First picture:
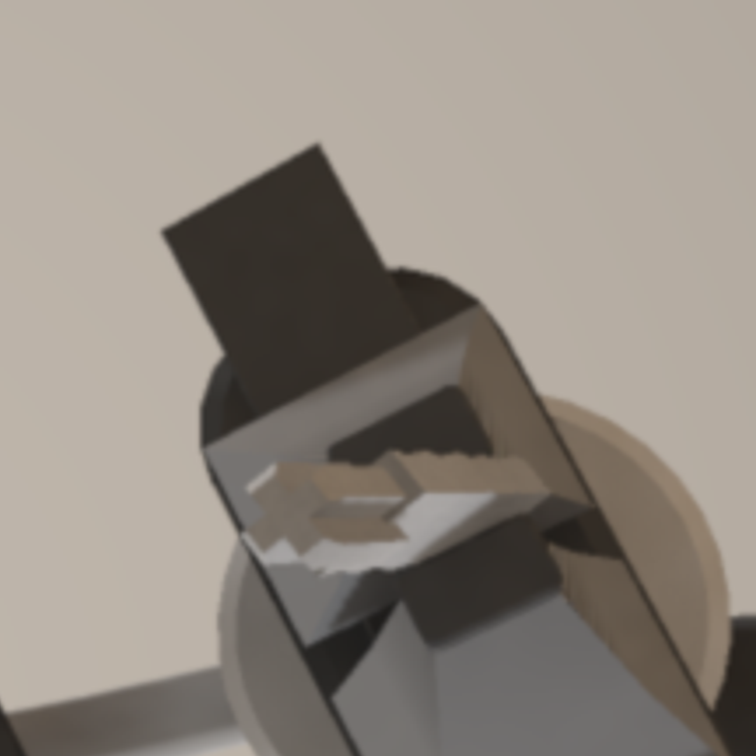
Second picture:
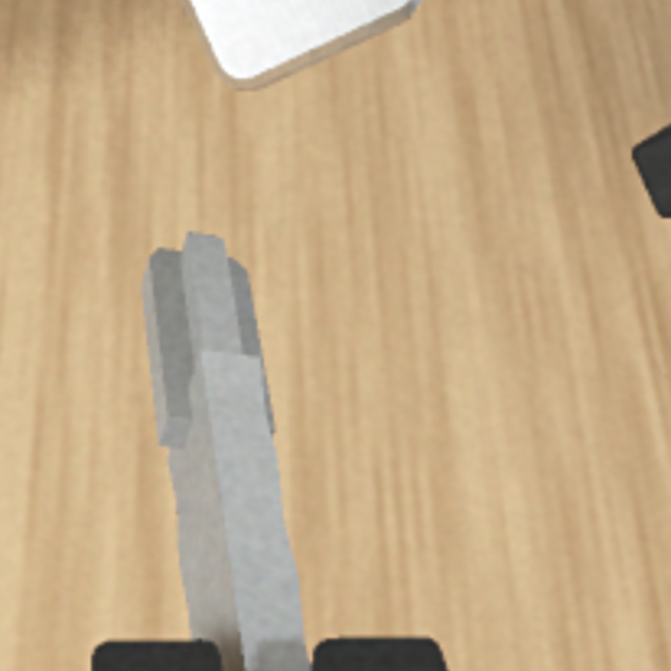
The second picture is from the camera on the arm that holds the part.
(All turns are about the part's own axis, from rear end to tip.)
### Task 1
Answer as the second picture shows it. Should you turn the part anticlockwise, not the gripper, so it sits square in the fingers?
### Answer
Yes

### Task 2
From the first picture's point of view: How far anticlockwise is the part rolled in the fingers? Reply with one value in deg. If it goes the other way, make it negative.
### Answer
10

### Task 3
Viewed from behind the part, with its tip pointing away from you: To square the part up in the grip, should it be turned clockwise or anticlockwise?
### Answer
Anticlockwise
